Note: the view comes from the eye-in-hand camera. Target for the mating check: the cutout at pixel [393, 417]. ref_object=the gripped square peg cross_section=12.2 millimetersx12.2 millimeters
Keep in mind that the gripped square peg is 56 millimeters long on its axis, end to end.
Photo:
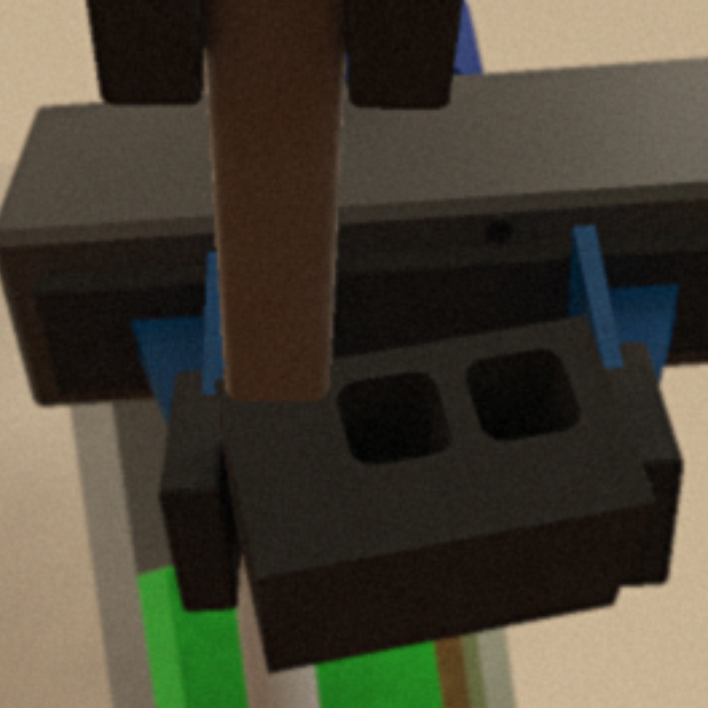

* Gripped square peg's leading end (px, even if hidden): (277, 364)
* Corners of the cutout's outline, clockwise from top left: (332, 385), (431, 367), (457, 450), (354, 469)
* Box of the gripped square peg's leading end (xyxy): [232, 329, 322, 400]
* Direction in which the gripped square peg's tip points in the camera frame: [-0.04, 0.46, 0.89]
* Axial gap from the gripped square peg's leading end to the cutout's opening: 20 mm
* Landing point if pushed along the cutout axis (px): (282, 456)

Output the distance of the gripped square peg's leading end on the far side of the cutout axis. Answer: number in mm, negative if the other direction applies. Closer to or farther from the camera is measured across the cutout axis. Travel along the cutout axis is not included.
-6

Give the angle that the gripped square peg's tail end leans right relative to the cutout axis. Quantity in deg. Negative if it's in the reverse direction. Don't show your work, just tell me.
2

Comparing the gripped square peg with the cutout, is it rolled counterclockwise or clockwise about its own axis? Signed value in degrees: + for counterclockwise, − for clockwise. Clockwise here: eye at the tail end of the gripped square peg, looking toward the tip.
-11

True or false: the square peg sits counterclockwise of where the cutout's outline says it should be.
False.

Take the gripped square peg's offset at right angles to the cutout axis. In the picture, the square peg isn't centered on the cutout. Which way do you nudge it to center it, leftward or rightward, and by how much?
Rightward, 15 mm

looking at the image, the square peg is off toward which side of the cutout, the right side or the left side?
the left side

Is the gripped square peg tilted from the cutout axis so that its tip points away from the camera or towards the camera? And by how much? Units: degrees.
Towards, 1°
